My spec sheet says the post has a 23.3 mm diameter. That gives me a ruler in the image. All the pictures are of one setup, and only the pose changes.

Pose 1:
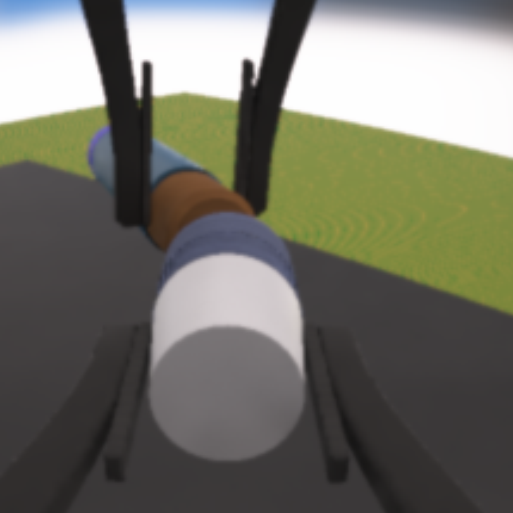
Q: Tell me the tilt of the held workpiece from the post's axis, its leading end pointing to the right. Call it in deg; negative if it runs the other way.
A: 19
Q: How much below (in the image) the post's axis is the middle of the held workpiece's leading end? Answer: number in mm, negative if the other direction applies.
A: 2.4
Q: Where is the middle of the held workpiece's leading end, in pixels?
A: [227, 274]
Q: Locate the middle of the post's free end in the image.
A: [214, 236]
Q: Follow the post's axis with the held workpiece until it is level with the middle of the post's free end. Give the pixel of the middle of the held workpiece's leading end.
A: [200, 247]

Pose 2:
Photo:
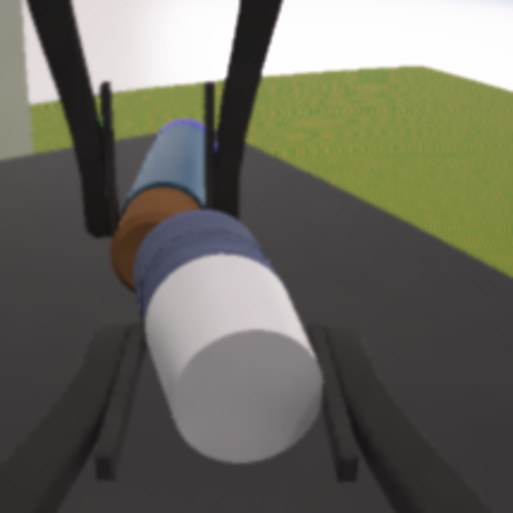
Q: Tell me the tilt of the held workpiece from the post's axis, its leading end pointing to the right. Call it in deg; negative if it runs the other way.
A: -10
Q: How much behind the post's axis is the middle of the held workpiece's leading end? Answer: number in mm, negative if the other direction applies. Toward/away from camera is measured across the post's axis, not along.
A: -7.6
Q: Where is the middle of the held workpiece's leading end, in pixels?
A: [198, 271]
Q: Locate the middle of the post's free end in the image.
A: [155, 258]
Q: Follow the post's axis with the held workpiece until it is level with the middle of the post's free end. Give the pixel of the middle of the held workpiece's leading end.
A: [201, 237]

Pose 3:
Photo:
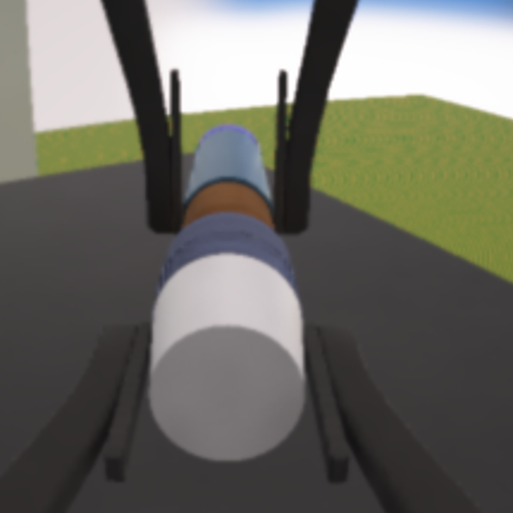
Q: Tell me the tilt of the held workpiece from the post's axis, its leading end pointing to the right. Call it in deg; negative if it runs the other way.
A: 0
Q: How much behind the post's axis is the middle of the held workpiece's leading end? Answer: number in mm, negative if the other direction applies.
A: 0.0
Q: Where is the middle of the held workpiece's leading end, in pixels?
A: [227, 274]
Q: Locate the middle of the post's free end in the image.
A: [227, 252]
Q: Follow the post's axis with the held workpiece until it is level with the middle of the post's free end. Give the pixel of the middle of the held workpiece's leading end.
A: [227, 252]
